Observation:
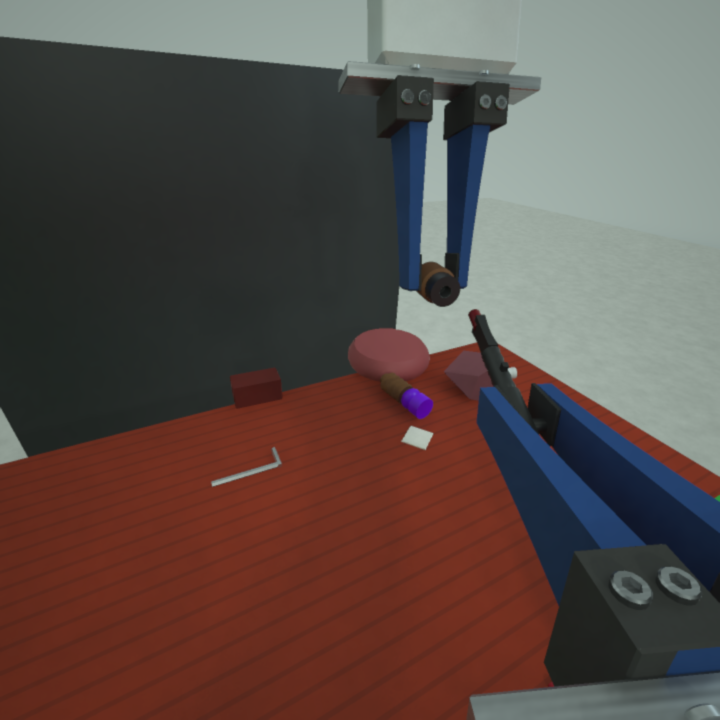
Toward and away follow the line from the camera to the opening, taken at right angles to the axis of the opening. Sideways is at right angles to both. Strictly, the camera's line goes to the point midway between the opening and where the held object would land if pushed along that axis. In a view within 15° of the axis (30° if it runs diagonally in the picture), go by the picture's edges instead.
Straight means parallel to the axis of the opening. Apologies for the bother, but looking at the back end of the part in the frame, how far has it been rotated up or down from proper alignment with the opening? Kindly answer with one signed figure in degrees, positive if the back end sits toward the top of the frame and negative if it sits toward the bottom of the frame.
-20.3°
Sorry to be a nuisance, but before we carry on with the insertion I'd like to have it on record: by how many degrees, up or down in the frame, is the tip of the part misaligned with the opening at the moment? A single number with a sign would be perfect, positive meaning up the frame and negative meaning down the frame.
+20.3°
